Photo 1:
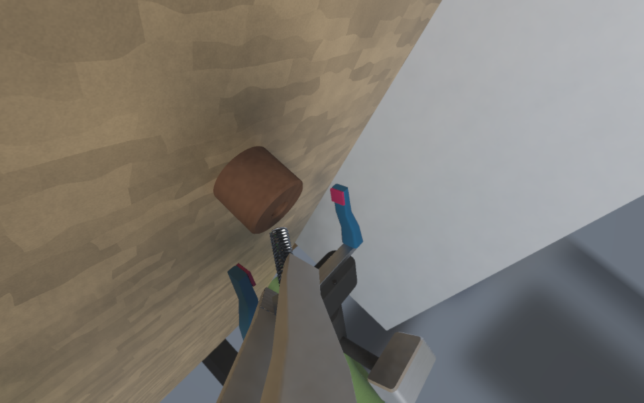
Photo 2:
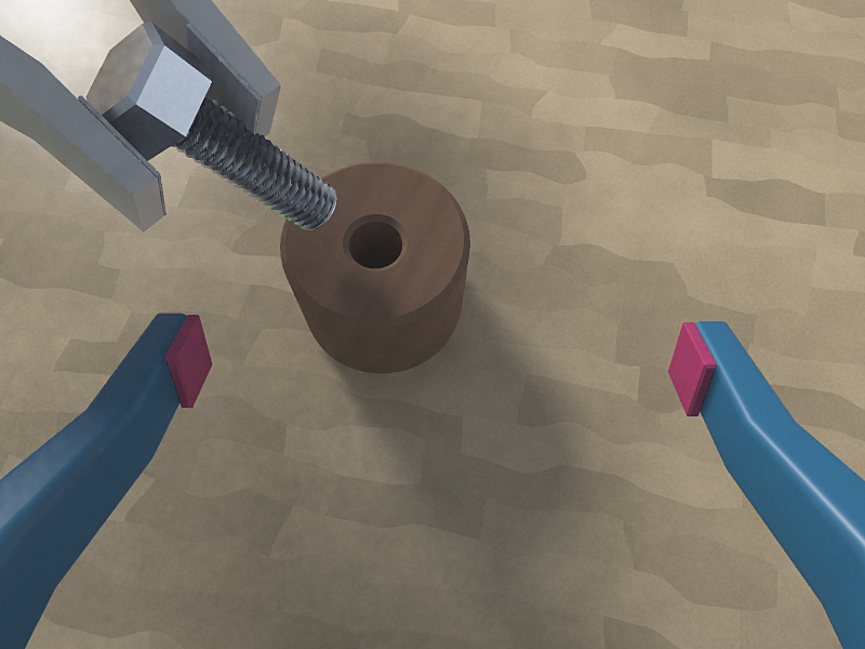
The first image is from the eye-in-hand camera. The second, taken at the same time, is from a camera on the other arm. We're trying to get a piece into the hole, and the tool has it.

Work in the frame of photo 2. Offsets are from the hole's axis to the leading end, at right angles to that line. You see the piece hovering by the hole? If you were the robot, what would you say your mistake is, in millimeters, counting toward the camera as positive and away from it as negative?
-5.2 mm

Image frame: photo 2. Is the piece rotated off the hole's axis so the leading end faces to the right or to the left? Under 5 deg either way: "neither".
right

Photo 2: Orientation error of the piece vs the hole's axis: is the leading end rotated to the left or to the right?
right

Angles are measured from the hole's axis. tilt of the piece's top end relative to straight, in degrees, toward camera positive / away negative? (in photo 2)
-10°

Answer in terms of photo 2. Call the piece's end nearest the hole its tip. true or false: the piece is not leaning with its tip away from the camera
true
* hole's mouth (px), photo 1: (279, 210)
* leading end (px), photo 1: (278, 231)
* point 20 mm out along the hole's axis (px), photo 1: (301, 230)
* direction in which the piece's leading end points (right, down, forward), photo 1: [-0.26, -0.85, 0.47]
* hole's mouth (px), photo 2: (375, 242)
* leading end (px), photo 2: (318, 208)
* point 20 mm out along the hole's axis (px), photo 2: (368, 195)
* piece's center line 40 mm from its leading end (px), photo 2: (164, 103)
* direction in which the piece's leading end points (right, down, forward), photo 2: [0.55, 0.33, 0.77]
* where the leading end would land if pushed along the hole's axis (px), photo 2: (325, 233)
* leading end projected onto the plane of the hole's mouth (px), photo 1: (266, 219)

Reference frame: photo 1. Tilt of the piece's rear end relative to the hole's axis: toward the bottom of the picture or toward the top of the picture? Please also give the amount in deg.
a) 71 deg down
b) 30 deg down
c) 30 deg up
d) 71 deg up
b

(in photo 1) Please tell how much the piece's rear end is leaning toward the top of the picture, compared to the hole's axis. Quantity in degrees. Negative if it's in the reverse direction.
-30
